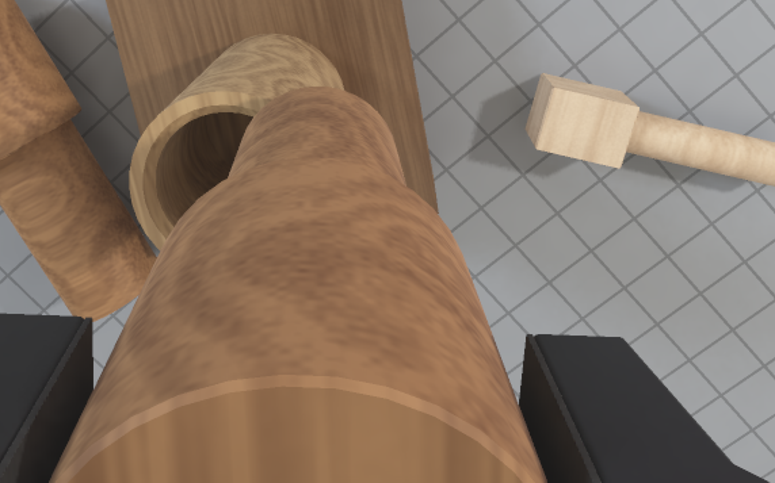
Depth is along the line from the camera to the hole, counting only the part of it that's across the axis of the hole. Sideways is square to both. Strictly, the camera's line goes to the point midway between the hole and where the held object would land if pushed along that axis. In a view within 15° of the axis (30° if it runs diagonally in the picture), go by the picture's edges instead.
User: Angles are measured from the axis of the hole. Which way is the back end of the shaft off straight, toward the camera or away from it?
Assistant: Toward the camera, by 2°.
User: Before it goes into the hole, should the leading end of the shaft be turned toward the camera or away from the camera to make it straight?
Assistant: toward
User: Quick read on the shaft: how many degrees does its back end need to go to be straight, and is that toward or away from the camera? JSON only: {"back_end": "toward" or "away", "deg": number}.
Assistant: {"back_end": "away", "deg": 2}
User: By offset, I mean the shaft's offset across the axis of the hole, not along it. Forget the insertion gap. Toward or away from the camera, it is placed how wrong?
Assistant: Too much toward the camera
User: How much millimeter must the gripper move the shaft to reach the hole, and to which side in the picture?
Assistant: 14.1 mm to the left
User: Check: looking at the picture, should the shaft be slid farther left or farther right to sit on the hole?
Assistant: Farther left
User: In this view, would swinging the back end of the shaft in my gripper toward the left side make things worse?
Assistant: No
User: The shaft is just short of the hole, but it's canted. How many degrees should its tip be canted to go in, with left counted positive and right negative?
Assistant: -4°
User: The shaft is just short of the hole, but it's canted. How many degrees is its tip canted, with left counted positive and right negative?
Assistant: +4°
